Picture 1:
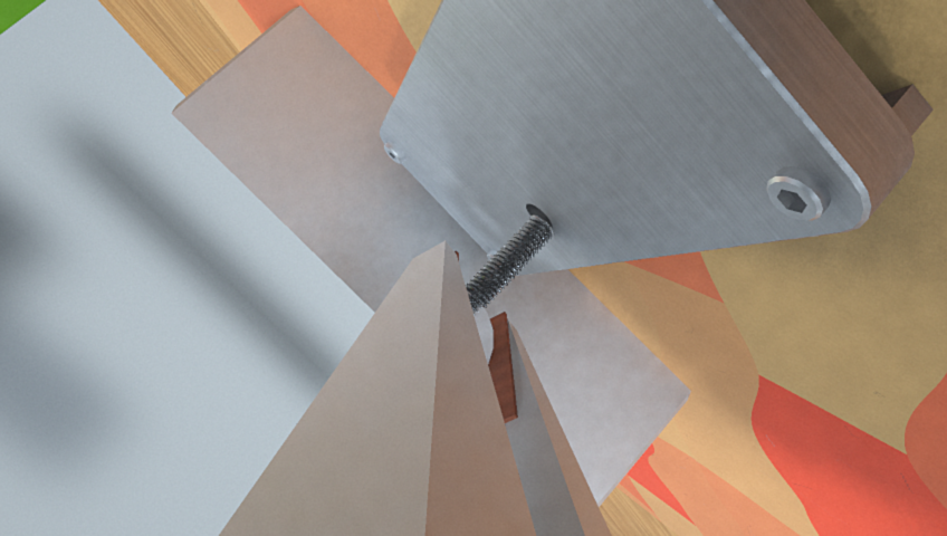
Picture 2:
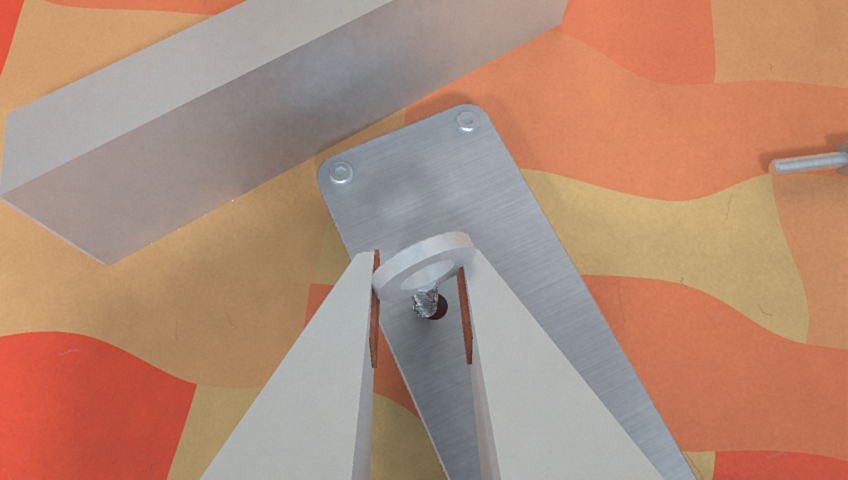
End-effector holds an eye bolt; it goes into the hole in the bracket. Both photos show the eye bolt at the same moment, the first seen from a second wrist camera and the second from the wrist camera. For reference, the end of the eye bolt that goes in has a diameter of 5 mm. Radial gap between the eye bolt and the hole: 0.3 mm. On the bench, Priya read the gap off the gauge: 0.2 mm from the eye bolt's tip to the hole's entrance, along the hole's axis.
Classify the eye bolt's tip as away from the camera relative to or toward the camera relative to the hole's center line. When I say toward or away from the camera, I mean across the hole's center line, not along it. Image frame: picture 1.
away
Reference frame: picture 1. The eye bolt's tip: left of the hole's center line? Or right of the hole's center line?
right
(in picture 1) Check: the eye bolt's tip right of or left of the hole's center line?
right
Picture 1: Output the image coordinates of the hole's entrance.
x=539, y=216
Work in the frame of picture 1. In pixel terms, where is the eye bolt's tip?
x=543, y=225
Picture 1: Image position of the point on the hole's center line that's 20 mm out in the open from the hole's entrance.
x=452, y=306
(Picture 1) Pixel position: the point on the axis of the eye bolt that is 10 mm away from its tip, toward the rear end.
x=501, y=269
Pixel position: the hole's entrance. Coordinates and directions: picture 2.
x=434, y=306
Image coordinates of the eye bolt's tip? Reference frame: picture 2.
x=424, y=305
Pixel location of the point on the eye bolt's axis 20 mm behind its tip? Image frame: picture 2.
x=424, y=276
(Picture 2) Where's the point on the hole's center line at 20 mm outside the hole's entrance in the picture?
x=435, y=277
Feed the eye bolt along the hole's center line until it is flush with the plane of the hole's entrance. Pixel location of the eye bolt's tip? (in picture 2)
x=424, y=306
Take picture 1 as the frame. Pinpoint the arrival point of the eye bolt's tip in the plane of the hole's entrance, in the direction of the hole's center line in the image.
x=544, y=224
